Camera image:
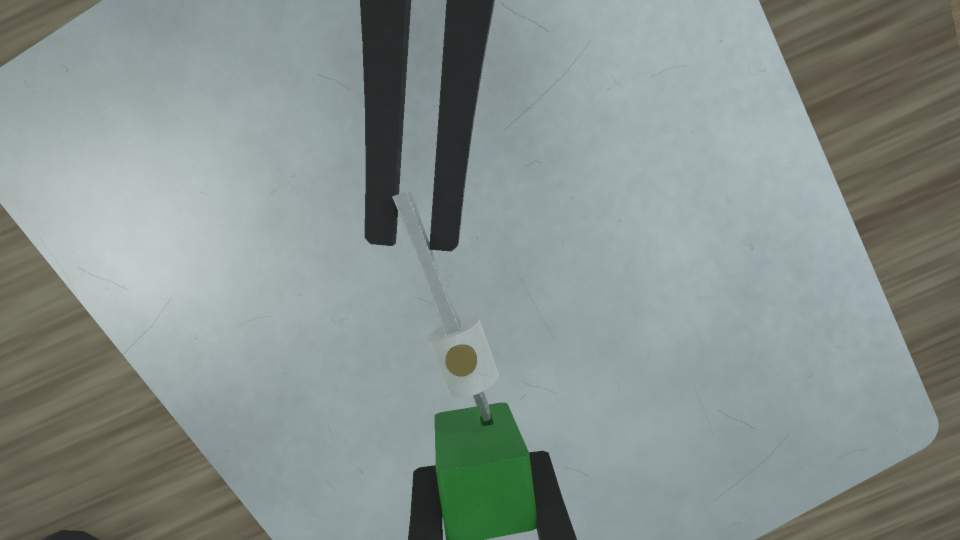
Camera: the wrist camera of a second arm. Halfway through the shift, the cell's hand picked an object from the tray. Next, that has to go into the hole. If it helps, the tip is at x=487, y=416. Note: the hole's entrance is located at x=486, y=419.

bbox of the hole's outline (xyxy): [478, 413, 494, 426]
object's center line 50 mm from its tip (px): x=408, y=209
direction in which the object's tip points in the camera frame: [0.34, 0.93, 0.14]
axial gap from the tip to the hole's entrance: 4 mm
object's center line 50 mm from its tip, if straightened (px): x=458, y=197
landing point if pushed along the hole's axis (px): x=489, y=433
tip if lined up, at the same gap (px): x=484, y=403

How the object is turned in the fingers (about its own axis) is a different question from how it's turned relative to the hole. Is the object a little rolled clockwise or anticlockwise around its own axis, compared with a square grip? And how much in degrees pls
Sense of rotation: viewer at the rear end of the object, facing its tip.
anticlockwise, 2°

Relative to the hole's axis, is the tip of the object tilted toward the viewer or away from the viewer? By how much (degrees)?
away, 1°

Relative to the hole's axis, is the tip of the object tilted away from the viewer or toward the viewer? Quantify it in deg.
away, 1°

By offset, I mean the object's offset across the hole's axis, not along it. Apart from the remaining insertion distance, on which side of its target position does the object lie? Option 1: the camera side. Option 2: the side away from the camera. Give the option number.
1

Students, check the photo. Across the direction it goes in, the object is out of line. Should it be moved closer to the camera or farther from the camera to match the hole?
Farther

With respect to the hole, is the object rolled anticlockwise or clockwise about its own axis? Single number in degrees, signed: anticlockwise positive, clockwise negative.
-4

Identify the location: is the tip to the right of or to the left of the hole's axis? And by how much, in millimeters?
0 mm

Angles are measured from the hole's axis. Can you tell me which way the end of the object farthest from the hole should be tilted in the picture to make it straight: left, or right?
Right

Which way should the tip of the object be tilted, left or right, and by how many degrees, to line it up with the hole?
Left, 13 degrees

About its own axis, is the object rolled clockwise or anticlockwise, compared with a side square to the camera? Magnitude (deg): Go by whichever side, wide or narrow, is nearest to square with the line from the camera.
clockwise, 6°
